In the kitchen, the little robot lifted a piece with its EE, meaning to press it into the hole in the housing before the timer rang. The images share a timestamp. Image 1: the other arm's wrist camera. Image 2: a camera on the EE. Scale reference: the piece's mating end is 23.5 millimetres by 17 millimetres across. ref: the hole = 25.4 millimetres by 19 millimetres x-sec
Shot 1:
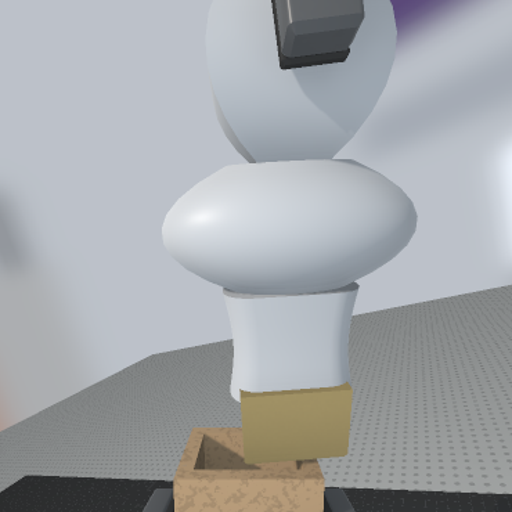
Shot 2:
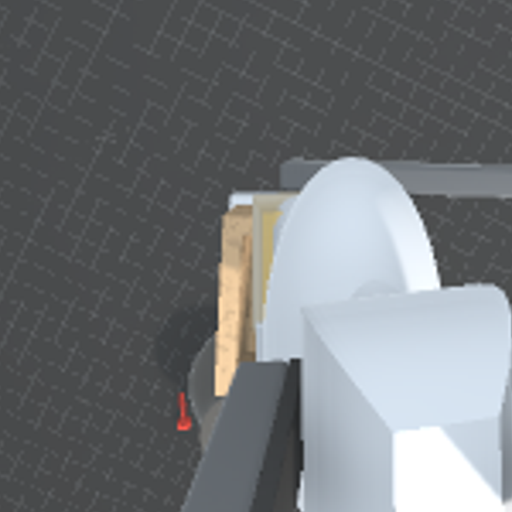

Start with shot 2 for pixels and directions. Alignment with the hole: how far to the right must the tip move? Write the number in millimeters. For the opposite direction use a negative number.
-1.8
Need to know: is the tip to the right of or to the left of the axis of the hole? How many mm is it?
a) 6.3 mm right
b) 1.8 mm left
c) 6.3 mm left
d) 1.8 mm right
d
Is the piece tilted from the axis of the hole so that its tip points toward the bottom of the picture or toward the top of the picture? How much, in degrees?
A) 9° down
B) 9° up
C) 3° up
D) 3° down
C
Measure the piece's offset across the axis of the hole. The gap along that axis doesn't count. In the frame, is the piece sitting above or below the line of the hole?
Above
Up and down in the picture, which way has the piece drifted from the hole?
Up
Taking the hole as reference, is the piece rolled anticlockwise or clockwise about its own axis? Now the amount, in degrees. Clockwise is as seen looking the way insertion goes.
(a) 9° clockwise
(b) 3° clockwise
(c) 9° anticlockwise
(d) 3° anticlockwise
d
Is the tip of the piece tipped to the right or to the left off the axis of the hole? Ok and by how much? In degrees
13° left
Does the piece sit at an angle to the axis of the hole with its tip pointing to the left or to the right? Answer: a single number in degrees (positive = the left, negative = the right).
+13
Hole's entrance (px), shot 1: (248, 449)
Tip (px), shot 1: (290, 437)
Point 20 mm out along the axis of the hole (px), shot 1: (249, 373)
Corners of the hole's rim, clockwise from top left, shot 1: (204, 433), (293, 433), (304, 470), (193, 469)
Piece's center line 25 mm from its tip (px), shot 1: (289, 346)
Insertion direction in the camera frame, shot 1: [0.00, 0.99, 0.15]
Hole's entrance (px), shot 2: (288, 305)
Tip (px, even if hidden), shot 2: (297, 254)
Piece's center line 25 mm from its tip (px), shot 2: (321, 292)
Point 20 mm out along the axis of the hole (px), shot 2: (277, 335)
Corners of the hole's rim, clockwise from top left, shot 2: (242, 236), (340, 237), (336, 376), (235, 375)
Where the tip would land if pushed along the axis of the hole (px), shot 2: (299, 250)
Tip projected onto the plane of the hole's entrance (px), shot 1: (289, 452)
